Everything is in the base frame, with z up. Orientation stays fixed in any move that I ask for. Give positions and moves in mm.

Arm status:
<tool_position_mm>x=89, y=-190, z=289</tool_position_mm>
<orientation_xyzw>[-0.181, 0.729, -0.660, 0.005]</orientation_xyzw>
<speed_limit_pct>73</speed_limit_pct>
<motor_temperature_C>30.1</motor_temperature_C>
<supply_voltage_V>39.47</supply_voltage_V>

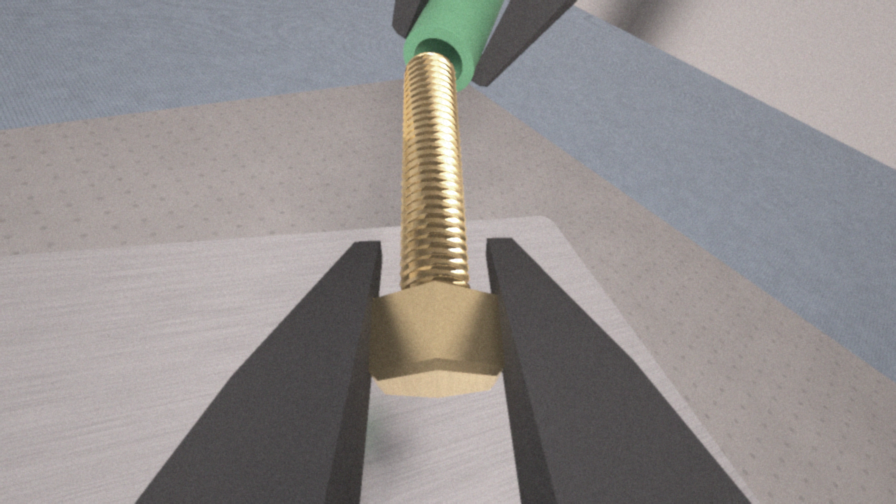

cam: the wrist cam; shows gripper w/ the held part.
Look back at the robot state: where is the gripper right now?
x=89, y=-190, z=289
